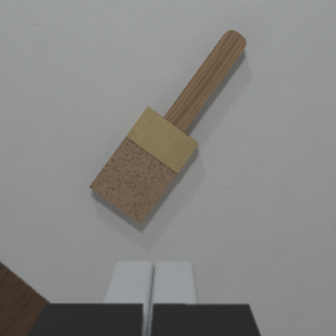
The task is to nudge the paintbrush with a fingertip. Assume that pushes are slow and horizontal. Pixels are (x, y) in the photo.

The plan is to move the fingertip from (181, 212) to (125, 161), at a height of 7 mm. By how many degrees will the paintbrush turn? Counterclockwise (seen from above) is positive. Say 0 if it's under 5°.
-30
